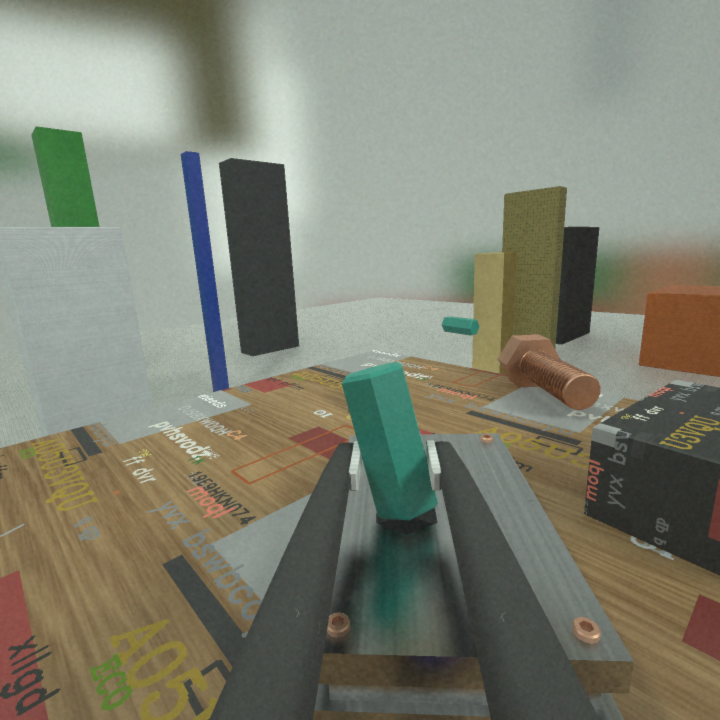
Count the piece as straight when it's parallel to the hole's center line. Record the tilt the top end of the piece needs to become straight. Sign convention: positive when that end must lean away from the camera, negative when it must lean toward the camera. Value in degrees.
-9°
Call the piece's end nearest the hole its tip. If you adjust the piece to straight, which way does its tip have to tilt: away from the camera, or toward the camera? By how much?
Away from the camera, 9 degrees
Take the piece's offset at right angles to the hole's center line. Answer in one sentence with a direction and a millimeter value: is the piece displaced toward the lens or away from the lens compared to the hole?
It is displaced 0.9 mm toward the lens.
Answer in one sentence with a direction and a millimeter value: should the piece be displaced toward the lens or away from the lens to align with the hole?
It should be displaced 0.9 mm away from the lens.
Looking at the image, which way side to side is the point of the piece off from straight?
Right
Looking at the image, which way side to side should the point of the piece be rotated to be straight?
Left
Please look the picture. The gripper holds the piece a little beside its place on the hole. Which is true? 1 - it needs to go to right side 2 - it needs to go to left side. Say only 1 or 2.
2
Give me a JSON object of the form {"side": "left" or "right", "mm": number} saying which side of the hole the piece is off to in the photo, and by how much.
{"side": "right", "mm": 0.7}
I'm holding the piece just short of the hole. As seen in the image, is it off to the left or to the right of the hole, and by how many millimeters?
To the right, 0.7 mm
